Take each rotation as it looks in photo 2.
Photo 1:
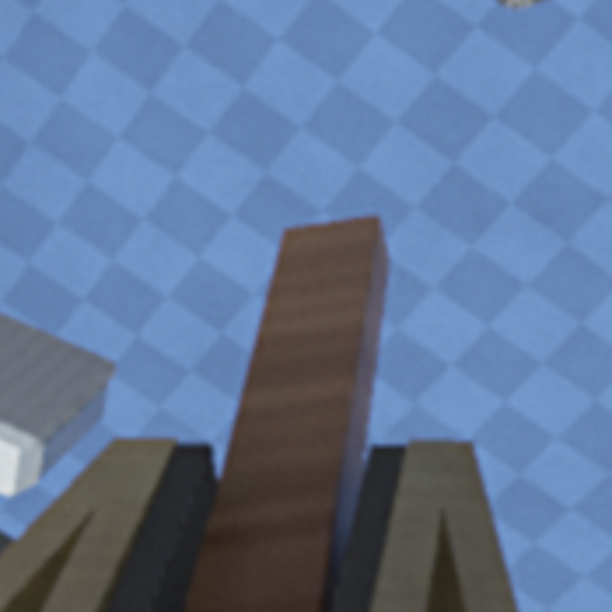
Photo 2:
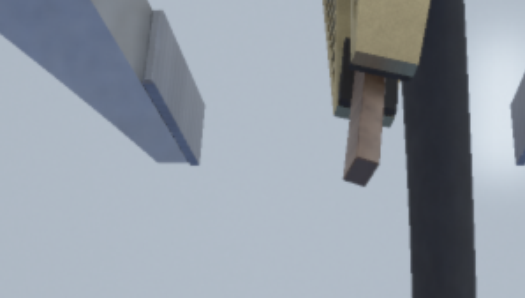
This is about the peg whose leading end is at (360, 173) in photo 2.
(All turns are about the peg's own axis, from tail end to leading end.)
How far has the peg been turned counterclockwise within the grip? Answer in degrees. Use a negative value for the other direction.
-7
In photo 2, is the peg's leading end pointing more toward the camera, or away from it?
toward
